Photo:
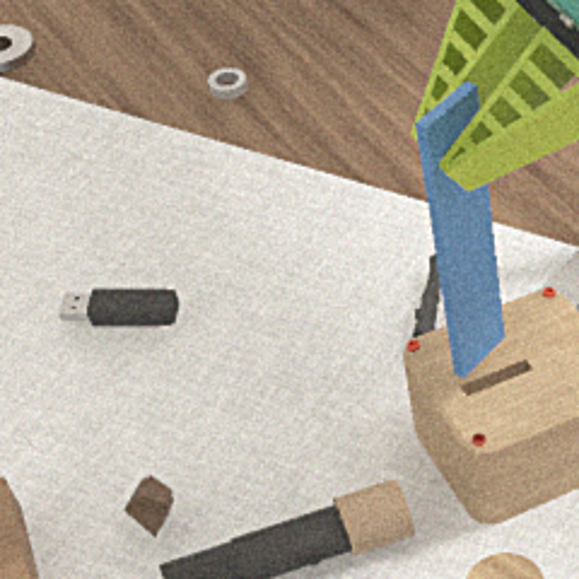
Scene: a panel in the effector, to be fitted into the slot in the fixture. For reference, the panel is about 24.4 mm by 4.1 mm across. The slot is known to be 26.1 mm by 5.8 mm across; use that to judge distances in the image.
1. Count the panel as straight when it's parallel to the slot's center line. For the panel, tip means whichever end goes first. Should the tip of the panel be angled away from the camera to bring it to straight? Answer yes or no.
yes

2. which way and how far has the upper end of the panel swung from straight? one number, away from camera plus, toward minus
+2°

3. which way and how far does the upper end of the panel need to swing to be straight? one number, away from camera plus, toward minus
-2°

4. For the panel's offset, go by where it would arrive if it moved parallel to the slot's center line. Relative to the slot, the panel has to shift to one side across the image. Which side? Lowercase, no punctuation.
right

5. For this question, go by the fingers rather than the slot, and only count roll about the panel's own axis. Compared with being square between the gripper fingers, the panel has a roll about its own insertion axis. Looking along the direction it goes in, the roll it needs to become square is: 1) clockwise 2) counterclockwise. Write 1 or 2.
1

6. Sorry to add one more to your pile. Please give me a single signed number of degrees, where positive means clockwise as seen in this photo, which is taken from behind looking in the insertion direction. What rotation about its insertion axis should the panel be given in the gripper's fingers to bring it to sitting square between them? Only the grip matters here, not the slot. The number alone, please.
28

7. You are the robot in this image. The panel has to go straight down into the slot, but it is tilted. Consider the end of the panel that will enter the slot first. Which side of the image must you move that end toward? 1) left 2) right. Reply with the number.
1

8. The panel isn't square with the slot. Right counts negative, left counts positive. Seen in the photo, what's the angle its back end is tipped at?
2°

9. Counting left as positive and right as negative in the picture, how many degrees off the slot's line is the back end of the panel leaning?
2°

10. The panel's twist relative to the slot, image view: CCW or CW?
CCW

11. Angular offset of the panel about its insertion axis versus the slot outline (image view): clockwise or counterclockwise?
counterclockwise

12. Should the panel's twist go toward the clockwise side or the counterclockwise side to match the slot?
clockwise
